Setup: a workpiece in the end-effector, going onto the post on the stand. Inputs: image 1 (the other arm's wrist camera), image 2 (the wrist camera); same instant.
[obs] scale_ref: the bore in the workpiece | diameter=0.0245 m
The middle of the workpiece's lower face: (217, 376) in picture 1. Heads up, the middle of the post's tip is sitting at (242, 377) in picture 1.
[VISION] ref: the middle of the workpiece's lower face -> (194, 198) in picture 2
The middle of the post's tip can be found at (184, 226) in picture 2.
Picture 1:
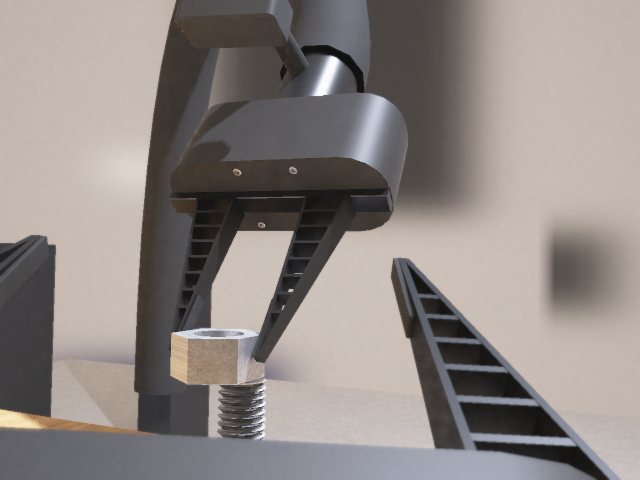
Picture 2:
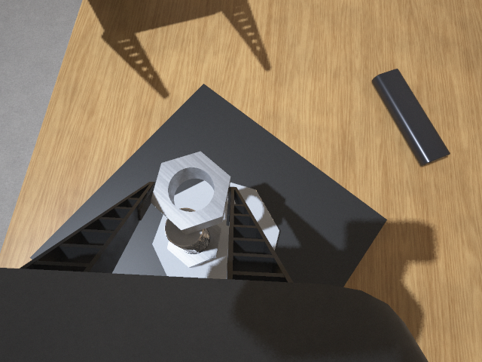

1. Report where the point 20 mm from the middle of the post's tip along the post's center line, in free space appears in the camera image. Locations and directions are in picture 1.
(243, 337)
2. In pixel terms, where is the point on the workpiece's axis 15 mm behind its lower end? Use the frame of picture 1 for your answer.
(218, 344)
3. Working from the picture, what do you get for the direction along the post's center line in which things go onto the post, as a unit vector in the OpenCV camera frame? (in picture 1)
[-0.02, 1.00, -0.03]
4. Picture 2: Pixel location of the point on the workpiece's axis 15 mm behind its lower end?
(192, 191)
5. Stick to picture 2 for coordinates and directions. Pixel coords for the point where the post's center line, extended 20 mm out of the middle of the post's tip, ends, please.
(179, 221)
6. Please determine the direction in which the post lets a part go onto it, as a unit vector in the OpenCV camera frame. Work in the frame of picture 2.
[-0.05, 0.29, 0.96]
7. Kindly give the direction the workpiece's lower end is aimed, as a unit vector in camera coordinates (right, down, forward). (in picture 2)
[-0.05, 0.29, 0.96]
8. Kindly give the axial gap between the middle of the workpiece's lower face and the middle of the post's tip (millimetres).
2.9
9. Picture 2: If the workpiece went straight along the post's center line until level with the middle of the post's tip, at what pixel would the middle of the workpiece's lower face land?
(195, 199)
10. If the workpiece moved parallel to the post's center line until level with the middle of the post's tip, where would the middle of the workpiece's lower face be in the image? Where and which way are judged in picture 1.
(217, 382)
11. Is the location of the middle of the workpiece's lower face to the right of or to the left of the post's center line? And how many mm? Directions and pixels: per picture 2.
5.6 mm right
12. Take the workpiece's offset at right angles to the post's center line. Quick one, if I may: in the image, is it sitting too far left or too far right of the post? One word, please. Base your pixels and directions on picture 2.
right
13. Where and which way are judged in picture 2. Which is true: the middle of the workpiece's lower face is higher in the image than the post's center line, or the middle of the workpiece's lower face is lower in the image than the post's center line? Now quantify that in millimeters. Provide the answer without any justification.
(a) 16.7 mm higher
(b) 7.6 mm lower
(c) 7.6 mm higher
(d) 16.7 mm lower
a
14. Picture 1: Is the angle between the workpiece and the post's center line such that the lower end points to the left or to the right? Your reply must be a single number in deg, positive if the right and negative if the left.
0
